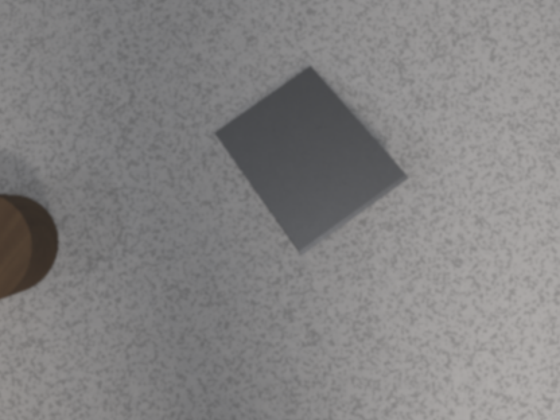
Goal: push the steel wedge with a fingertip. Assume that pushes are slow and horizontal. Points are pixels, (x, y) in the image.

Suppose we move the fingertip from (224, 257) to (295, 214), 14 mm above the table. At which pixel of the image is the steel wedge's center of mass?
(316, 170)

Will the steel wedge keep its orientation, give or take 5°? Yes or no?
No
